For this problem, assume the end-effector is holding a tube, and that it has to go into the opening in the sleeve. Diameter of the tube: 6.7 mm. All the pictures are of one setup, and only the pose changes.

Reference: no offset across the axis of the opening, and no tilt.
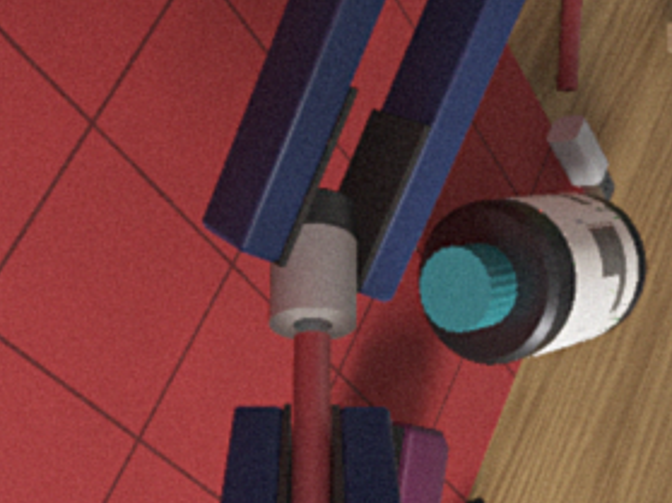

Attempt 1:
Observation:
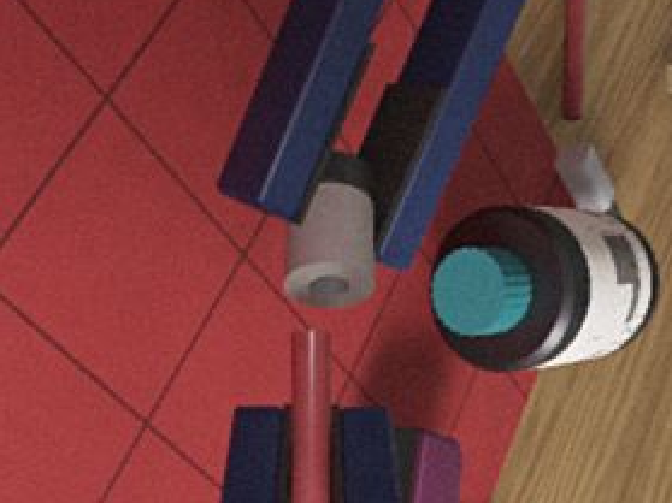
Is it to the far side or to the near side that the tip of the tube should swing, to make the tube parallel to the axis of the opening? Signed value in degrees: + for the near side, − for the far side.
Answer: -24.8

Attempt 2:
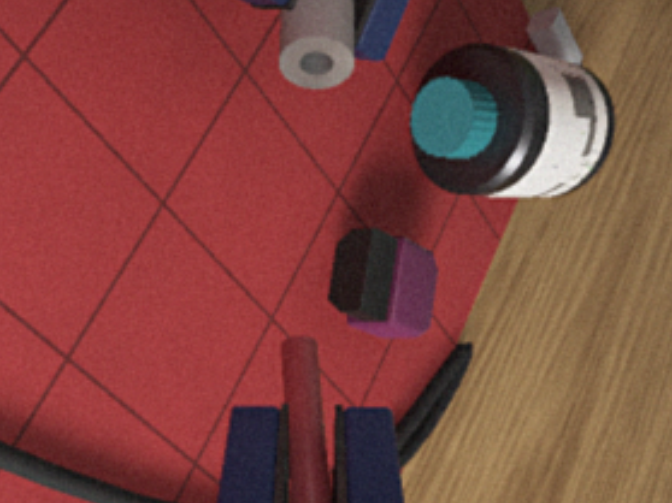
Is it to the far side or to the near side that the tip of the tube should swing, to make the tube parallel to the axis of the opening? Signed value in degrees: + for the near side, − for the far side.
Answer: 5.6
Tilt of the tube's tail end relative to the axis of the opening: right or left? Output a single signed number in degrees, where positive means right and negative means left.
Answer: 4.8

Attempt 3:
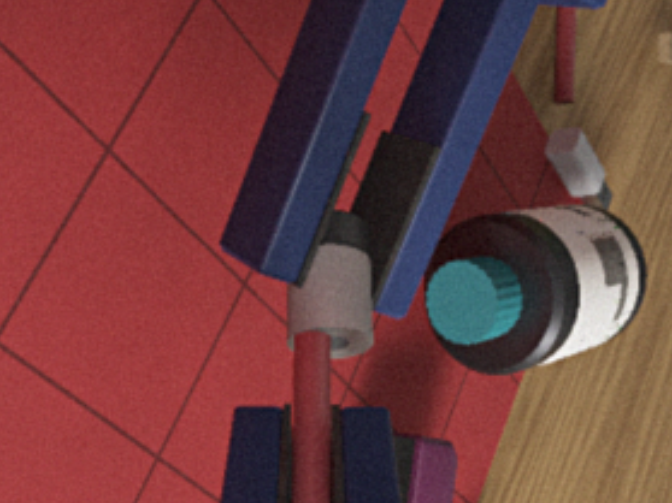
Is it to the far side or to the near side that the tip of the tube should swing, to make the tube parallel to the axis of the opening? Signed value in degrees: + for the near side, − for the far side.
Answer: -0.4
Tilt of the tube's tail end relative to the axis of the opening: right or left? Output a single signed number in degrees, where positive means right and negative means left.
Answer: -1.3

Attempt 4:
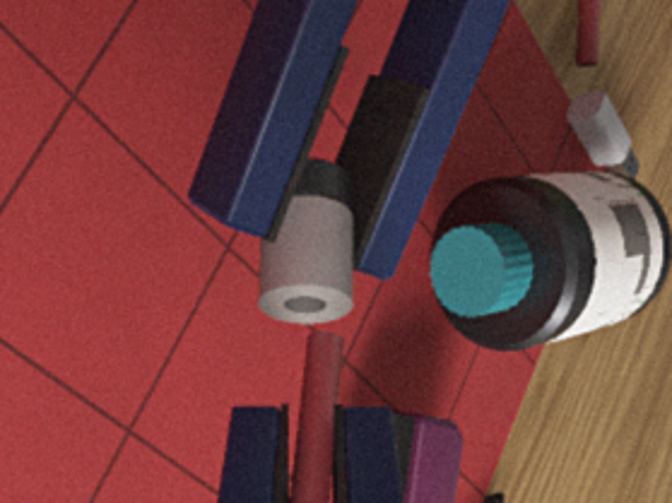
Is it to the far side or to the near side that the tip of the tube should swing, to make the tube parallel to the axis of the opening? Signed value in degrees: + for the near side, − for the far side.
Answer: 0.4
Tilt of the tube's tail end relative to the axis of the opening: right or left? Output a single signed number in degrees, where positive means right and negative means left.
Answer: -5.1

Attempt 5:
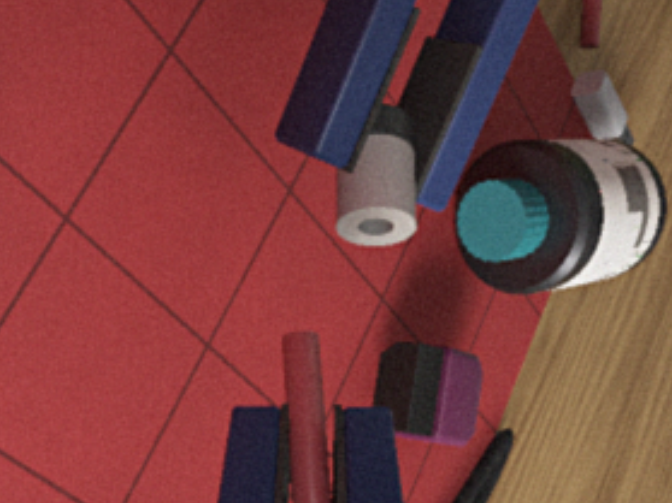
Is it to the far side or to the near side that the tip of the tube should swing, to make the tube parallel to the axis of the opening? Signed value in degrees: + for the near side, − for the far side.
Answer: -1.5
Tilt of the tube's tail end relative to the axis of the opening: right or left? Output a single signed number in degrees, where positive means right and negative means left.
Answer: 4.6

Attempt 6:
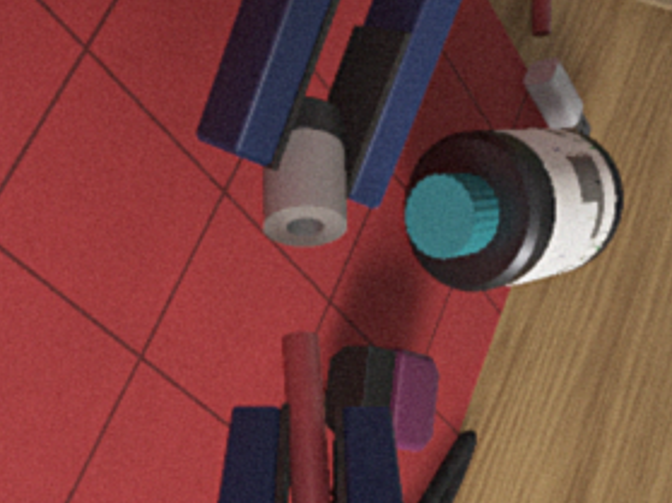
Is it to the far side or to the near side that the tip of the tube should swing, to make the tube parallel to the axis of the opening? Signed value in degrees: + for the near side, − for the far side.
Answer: 0.1
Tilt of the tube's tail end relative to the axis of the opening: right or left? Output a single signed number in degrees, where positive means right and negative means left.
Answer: 2.5

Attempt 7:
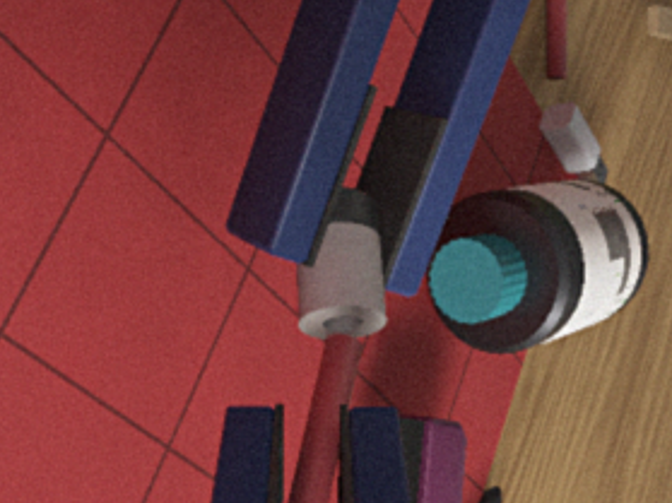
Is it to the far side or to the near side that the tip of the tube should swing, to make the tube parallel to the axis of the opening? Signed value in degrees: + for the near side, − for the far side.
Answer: 3.5
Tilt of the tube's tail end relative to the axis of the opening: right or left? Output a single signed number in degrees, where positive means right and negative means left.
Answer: -15.0
